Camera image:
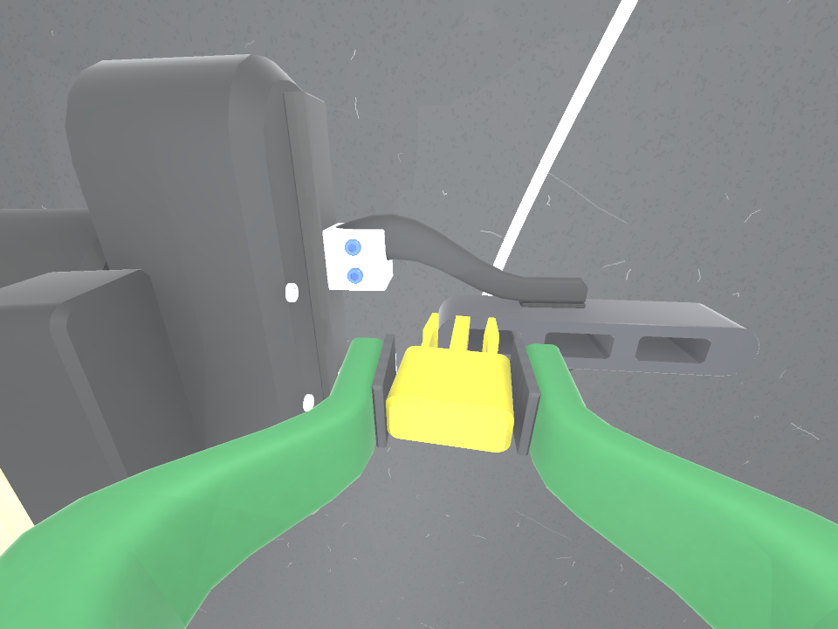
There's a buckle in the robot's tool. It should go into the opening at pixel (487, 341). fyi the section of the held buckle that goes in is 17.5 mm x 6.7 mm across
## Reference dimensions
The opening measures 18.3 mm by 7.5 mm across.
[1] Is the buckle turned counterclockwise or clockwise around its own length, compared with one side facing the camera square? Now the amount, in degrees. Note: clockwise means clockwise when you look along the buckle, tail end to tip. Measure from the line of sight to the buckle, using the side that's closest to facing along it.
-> 5 deg counterclockwise
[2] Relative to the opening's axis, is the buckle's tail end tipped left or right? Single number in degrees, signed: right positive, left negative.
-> -6
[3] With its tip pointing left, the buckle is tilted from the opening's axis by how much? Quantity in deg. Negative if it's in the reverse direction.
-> -6
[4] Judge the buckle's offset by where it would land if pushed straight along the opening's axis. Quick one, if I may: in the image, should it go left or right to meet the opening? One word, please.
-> right
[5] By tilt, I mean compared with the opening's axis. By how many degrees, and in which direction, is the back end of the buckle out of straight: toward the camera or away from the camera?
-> 3°, away from the camera
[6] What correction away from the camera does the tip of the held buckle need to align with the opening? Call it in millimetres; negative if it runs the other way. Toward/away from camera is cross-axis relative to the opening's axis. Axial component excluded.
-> 10
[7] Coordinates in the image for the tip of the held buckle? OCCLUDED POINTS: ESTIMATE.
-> (462, 327)
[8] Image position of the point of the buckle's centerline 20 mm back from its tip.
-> (455, 372)
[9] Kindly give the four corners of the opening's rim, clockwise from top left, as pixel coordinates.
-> (455, 328), (522, 331), (519, 354), (454, 351)
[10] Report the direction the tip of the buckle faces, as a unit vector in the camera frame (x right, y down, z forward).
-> [0.19, -0.45, 0.87]
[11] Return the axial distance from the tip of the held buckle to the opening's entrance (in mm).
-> 9
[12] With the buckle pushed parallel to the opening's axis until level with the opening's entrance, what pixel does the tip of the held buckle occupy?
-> (461, 313)
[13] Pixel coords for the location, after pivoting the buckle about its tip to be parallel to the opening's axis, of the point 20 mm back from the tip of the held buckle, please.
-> (464, 367)
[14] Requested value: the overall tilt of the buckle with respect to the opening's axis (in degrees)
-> 7
